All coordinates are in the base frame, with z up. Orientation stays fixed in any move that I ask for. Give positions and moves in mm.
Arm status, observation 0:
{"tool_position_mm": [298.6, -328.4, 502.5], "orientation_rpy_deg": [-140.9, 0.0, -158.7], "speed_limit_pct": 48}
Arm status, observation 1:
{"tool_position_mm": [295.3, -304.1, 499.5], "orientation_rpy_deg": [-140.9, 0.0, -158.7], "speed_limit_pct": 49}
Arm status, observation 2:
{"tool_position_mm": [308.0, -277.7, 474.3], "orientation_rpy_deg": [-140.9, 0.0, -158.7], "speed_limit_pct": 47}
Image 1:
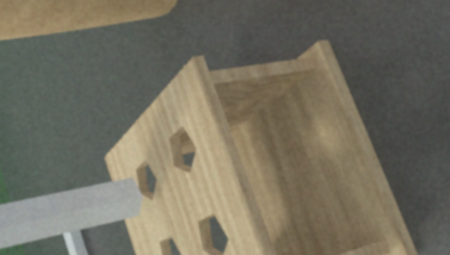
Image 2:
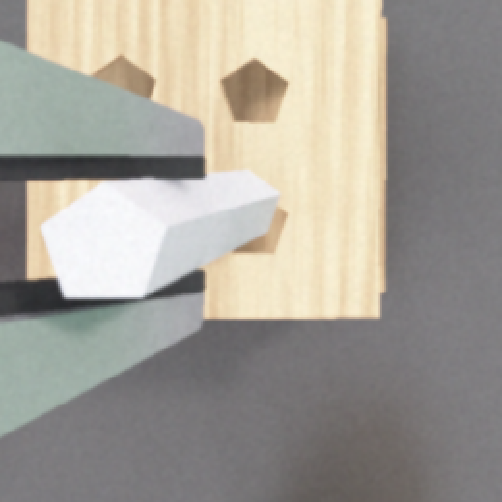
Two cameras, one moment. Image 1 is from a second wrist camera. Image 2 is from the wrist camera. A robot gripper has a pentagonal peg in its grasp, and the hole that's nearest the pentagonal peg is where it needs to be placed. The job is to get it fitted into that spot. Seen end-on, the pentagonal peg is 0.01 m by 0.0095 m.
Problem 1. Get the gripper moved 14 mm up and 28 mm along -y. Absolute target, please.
[308.0, -305.7, 488.3]
